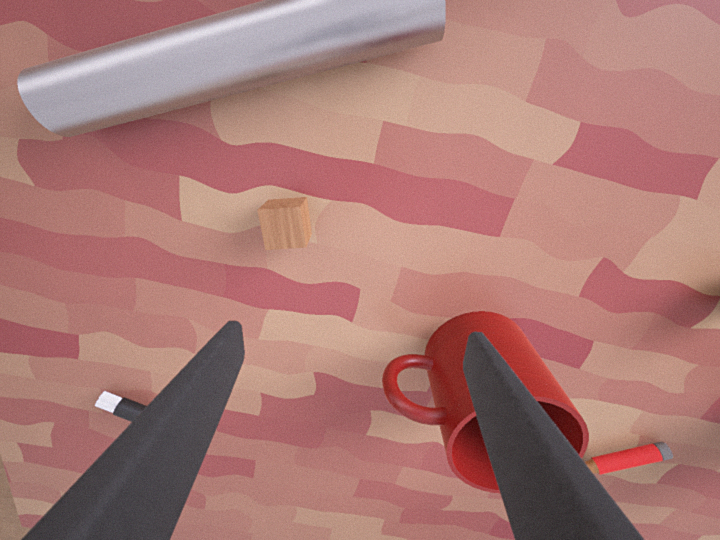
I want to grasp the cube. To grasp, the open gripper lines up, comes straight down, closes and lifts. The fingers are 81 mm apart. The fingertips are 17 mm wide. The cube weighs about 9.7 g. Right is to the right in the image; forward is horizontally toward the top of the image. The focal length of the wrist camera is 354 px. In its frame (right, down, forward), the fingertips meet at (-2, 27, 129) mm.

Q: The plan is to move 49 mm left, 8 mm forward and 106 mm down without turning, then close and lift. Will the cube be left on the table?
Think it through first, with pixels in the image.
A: Open fingertips: (217, 227) and (346, 234)
Their height above the table: 14 mm
Way in: clear.
The fingers overlap it by 11 mm from their tips.
Width at the pads: 25 mm
Once gripped, the pads press on it head-on.
Weight: about 9.7 g
Center of mass: (286, 222), 6 mm horizontally from the middle of where it's gripped
The pads can hold that.
Answer: No.

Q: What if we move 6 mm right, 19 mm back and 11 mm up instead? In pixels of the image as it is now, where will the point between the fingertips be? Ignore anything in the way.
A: (370, 406)
